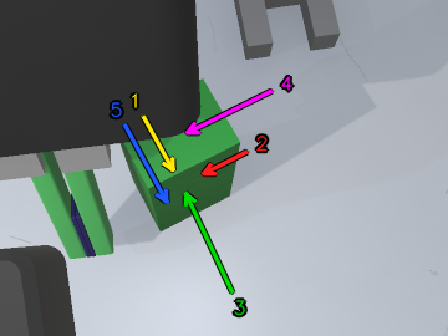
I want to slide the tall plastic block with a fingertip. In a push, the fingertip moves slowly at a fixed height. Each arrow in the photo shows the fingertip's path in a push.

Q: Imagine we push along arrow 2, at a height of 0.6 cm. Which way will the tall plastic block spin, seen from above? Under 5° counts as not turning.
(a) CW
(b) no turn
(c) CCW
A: b
